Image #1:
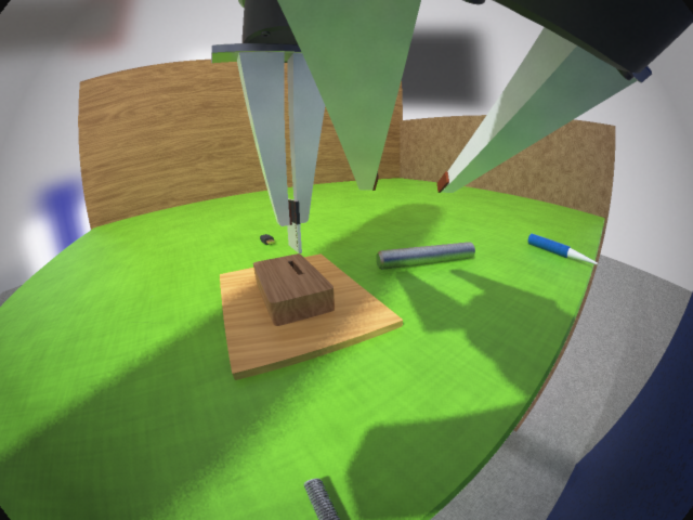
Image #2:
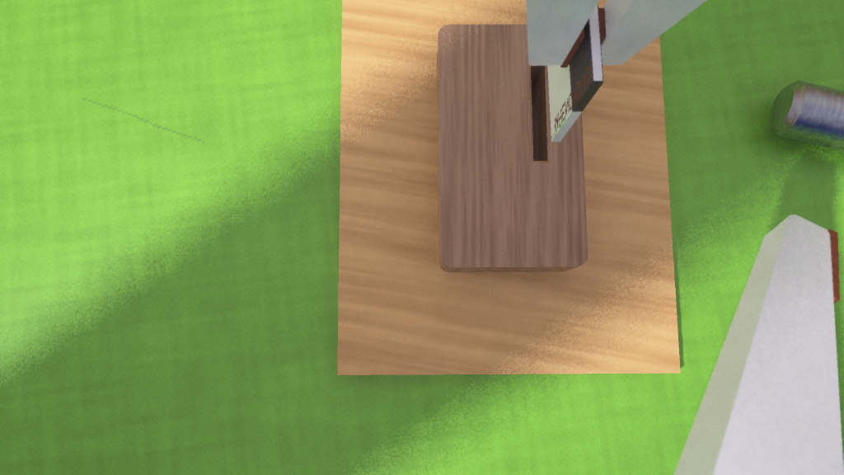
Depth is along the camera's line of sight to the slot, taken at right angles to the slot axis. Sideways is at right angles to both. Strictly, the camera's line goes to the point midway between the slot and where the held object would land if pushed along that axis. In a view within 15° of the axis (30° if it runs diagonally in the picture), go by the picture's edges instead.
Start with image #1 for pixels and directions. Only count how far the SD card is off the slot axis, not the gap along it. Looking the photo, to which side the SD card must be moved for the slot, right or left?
Left
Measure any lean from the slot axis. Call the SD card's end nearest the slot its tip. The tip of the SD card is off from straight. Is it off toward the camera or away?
toward
